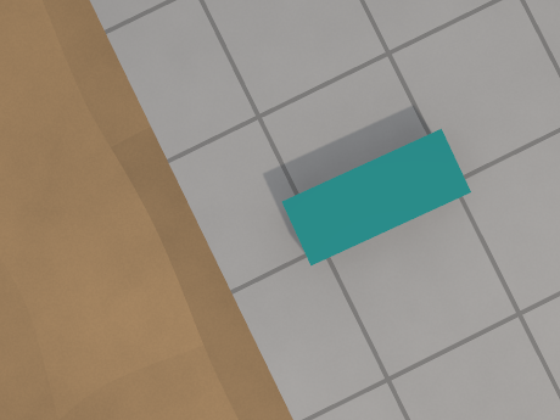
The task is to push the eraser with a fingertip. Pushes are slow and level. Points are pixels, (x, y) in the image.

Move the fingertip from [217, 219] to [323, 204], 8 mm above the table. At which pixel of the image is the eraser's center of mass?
[374, 198]

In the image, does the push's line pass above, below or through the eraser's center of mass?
Through it

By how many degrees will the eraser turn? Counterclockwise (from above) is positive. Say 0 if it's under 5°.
0
